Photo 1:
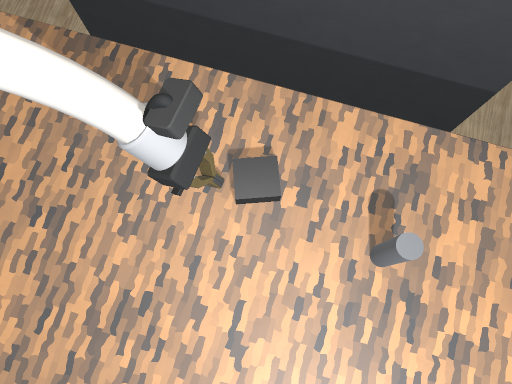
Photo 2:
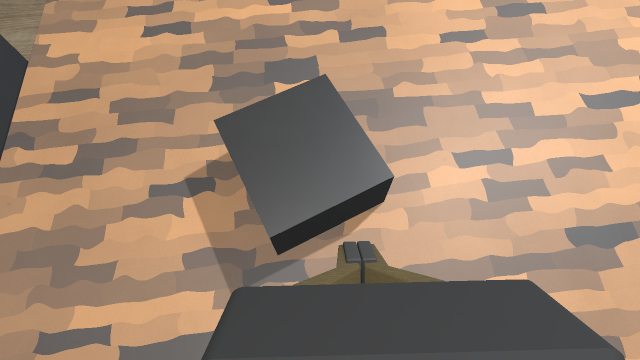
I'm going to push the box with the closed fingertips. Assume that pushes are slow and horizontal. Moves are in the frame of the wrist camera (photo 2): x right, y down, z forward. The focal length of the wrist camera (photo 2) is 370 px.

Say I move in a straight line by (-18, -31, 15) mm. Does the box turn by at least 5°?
No
